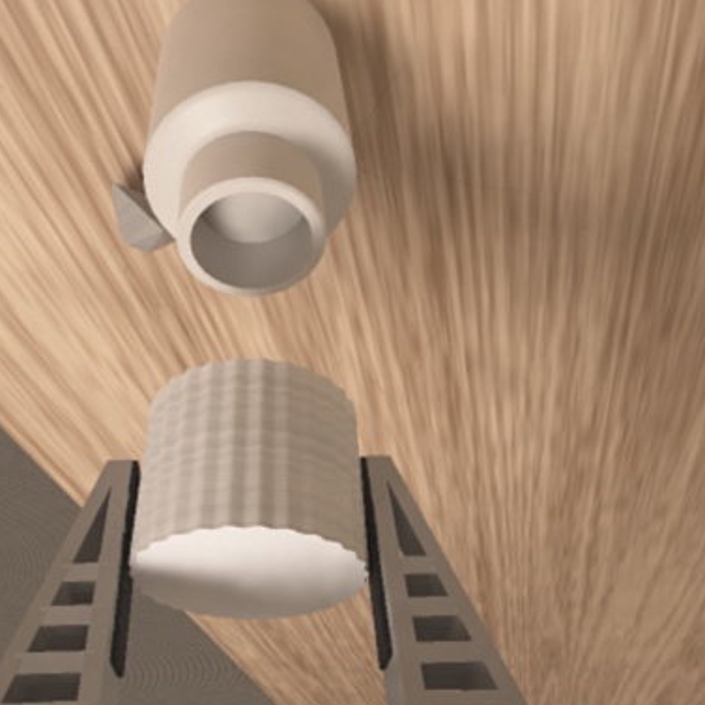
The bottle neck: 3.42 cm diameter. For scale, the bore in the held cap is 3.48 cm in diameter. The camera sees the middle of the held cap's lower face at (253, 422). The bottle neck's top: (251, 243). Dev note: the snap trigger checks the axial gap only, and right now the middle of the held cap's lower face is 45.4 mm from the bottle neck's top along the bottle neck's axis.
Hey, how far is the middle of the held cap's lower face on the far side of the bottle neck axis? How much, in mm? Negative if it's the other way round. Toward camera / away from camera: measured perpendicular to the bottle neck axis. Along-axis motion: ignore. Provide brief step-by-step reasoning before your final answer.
Leading end at (253, 422), bottle neck at (251, 243)
Gap along the axis ≈ 45.4 mm
Pushed straight on, it lands at (250, 266)
Its miss has a component of 23.2 px farther from the camera
Scale that way ≈ 3.36 px/mm
Offset = 23.2 / 3.36 = 6.9 mm
So: 6.9

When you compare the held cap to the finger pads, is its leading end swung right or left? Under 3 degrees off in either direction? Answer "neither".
neither

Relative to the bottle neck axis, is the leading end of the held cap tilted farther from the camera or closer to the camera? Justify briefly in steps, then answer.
Leading end at (253, 422)
30 mm back along its center line: (249, 569)
If it were straight, that would be at (255, 567)
The difference has a component of 2.6 px farther from the camera
At about 2.56 px/mm, that's 2.6 / 2.56 = 1.0 mm
Its rear end leans asin(1.0 / 30) = 2° that way, so its leading end points closer to the camera
So: Closer

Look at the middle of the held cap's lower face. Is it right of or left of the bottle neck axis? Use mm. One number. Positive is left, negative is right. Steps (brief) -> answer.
Leading end at (253, 422), bottle neck at (251, 243)
Gap along the axis ≈ 45.4 mm
Pushed straight on, it lands at (250, 266)
Its miss has a component of 1.4 px left
Scale that way ≈ 4.32 px/mm
Offset = 1.4 / 4.32 = 0.3 mm
So: 0.3

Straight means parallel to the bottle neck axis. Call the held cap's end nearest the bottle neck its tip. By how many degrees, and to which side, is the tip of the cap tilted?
2° to the right

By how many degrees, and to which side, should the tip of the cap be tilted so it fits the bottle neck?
2° to the left
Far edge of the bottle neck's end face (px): (252, 296)
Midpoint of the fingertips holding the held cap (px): (250, 468)
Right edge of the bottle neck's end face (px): (323, 242)
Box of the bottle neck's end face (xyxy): [179, 182, 323, 296]
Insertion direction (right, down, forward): [-0.03, -0.78, 0.63]
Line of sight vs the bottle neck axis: 39 degrees
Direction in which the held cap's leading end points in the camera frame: [0.00, -0.80, 0.60]
